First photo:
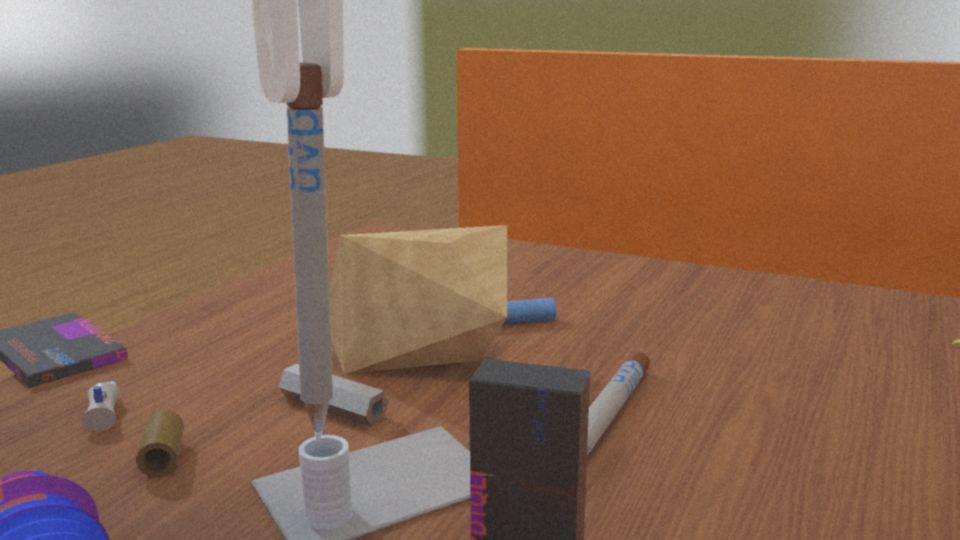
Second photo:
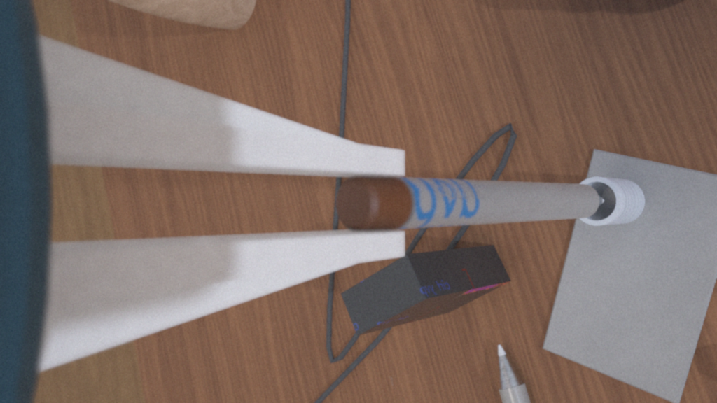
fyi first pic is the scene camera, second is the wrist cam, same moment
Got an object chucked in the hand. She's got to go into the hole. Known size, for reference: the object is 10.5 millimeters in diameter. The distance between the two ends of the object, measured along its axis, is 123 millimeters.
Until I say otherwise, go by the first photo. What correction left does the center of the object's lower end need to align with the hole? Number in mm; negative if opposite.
-1.5

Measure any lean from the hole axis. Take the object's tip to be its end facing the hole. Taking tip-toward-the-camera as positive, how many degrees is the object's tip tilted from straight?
-2 degrees

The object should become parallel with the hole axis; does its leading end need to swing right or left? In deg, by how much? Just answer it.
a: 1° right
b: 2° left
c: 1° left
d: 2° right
d

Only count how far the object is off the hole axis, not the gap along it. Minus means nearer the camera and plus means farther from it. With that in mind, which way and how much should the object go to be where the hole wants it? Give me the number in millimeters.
-2.1 mm

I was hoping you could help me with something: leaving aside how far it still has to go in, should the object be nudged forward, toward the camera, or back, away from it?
forward
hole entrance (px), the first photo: [323, 447]
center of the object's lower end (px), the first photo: [318, 440]
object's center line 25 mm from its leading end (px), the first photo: [315, 373]
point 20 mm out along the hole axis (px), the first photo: [319, 392]
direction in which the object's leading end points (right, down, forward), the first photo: [-0.03, 0.94, 0.34]
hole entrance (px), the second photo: [596, 201]
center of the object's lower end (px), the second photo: [602, 200]
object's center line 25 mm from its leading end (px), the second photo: [571, 201]
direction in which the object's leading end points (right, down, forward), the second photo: [0.65, -0.01, 0.76]
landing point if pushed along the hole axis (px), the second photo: [604, 200]
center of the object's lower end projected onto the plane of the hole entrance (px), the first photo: [318, 444]
